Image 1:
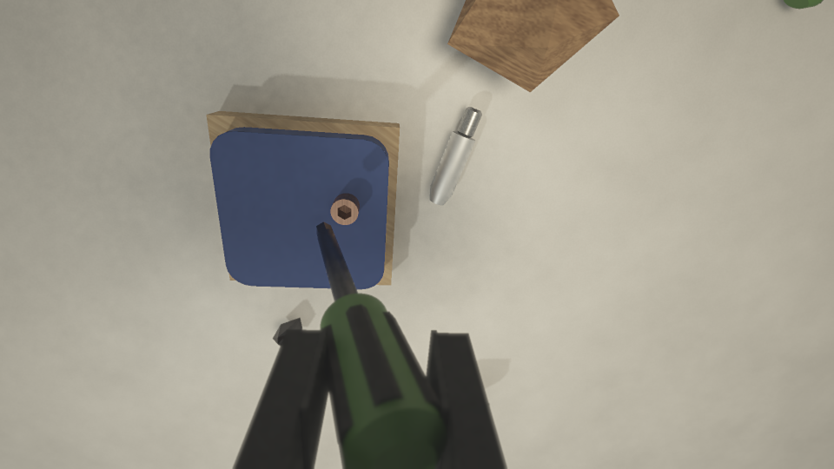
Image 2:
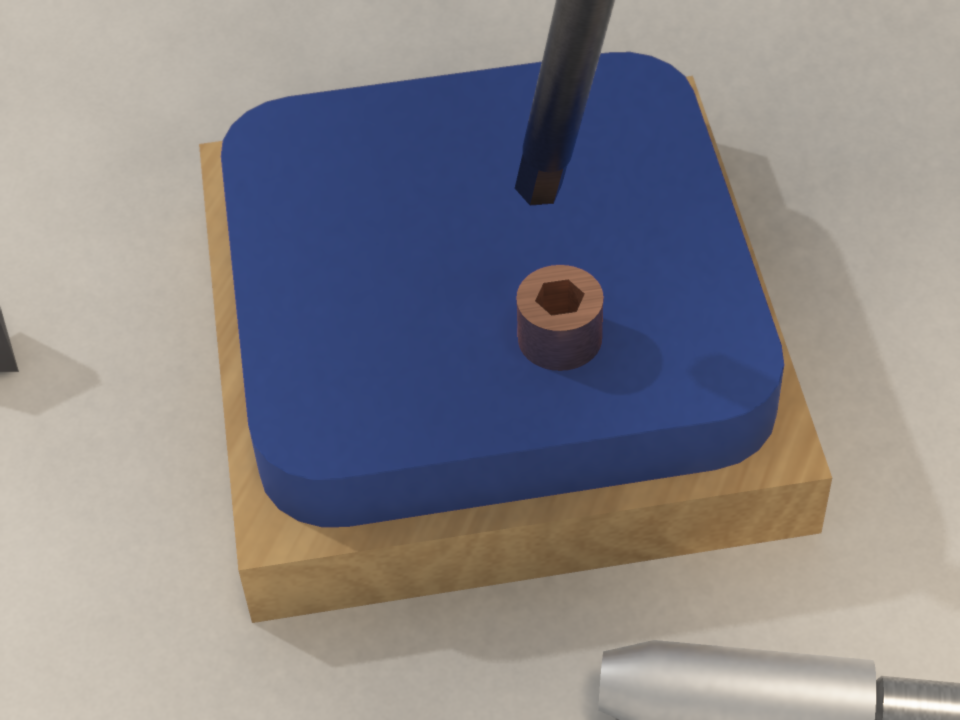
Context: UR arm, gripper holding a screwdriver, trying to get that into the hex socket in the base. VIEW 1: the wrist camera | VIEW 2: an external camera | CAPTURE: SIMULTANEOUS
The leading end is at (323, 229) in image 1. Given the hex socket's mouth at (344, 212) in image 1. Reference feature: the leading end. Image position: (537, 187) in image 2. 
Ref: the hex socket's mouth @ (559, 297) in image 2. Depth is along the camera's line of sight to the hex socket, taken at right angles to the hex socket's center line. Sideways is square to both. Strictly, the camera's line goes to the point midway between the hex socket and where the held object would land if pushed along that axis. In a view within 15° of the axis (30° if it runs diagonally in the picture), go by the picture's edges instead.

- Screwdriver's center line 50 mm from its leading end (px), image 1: (340, 279)
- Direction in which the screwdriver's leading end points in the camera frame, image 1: [-0.32, -0.32, 0.89]
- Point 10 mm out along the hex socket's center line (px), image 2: (559, 250)
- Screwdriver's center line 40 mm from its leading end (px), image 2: (580, 20)
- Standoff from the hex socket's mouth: 16.1 mm
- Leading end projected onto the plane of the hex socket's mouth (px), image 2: (539, 264)
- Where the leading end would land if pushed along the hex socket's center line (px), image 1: (329, 215)
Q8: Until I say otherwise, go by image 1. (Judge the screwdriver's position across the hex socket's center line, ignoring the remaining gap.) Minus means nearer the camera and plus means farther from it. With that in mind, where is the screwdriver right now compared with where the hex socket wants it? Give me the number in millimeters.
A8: +3.9 mm
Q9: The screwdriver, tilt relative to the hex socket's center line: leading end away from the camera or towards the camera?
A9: Away
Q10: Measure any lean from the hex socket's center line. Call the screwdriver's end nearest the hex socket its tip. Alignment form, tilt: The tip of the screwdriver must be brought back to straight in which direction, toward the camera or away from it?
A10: The tip must be brought back 10° toward the camera.
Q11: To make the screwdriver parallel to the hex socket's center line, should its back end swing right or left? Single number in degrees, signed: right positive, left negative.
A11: -12
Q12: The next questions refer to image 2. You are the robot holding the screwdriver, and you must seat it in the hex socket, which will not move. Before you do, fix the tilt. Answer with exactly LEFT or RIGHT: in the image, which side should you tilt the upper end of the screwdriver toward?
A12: LEFT
